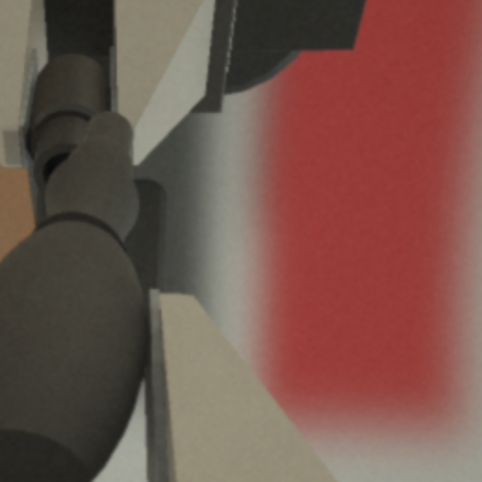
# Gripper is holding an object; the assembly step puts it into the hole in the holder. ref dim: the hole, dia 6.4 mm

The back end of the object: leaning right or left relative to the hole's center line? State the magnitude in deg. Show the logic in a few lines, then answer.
Tip at [110, 131]
50 mm back along its center line: [24, 465]
If it were straight, that would be at [113, 473]
The difference has a component of 88.9 px left
At about 13.53 px/mm, that's 88.9 / 13.53 = 6.6 mm
Its back end leans asin(6.6 / 50) = 8° that way, so its tip points right
So: left, 8 degrees
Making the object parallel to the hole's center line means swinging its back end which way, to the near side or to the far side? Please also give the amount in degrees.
0 degrees
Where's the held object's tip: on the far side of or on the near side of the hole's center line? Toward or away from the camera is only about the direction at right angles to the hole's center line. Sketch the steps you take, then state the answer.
Tip at [110, 131], hole at [66, 174]
Gap along the axis ≈ 0.5 mm
Pushed straight in, it lands at [109, 129]
Its miss has a component of 45.5 px to the near side
Scale that way ≈ 6.99 px/mm
Offset = 45.5 / 6.99 = 6.5 mm
So: near side
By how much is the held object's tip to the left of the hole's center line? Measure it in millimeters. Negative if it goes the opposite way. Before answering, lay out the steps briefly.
Tip at [110, 131], hole at [66, 174]
Gap along the axis ≈ 0.5 mm
Pushed straight in, it lands at [109, 129]
Its miss has a component of 41.5 px right
Scale that way ≈ 7.79 px/mm
Offset = 41.5 / 7.79 = 5.3 mm
So: -5.3
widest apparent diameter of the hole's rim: 48 px
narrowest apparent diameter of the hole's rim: 42 px
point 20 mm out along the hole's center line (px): [59, 271]
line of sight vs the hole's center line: 32 degrees
